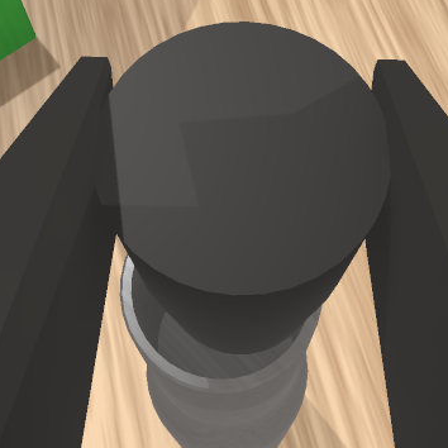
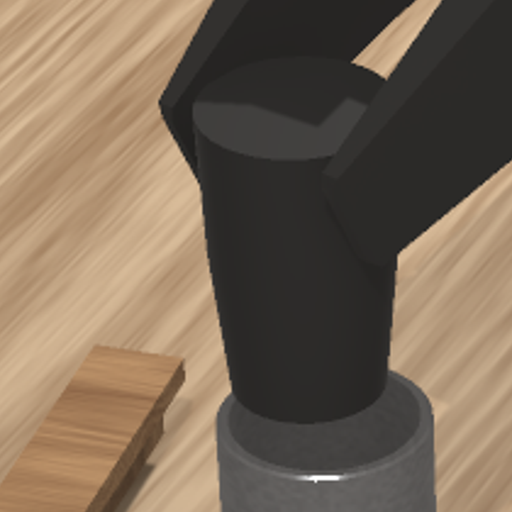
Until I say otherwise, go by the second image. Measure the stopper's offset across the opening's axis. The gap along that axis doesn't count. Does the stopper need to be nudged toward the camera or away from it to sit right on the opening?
Toward it

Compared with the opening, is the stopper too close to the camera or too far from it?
Too far

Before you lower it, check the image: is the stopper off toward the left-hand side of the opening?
Yes
